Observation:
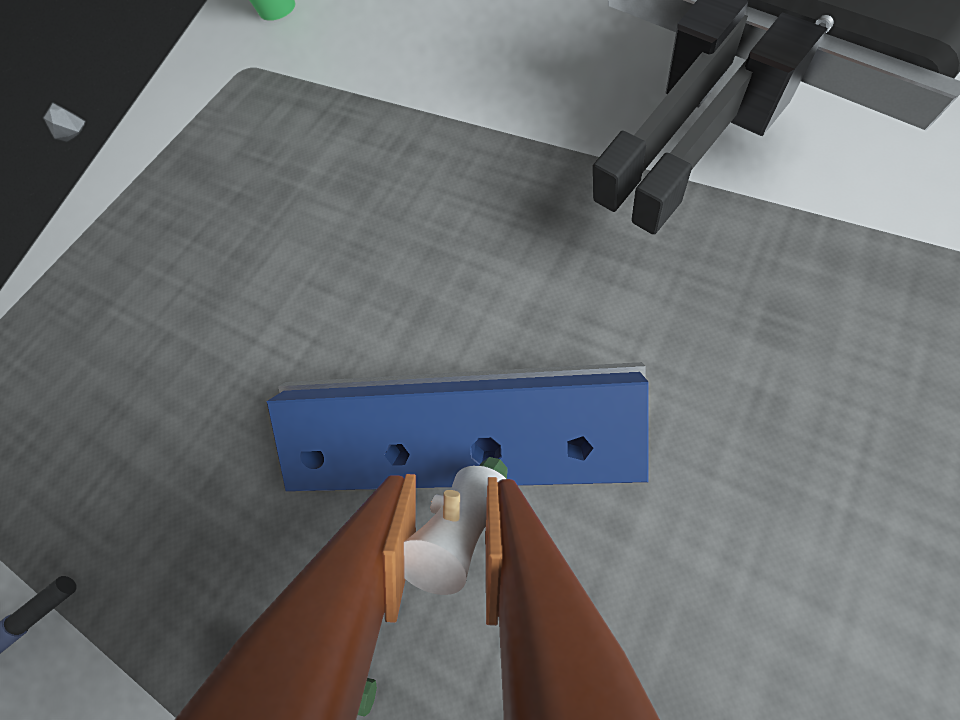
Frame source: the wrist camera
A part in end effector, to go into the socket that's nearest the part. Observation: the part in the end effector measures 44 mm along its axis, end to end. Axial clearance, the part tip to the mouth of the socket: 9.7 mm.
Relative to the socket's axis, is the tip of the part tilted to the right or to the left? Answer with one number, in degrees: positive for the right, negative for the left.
14

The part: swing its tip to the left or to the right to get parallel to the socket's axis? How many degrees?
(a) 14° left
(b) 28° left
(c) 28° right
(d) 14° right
a

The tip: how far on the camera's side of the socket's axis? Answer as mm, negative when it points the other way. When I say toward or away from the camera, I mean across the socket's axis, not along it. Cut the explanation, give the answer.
0

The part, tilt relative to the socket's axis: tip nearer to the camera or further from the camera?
nearer

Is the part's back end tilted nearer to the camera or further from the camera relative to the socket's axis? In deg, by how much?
further, 3°

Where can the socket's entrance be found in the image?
[485, 451]

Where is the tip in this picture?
[494, 469]

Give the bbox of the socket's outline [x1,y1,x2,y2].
[471, 438, 500, 465]

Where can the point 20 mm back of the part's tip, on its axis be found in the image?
[469, 506]

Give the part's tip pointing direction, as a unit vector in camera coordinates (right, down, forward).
[0.34, -0.25, 0.91]

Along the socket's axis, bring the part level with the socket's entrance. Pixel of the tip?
[496, 455]

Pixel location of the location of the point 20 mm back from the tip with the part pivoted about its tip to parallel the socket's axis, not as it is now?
[488, 507]

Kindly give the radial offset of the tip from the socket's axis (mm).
4 mm
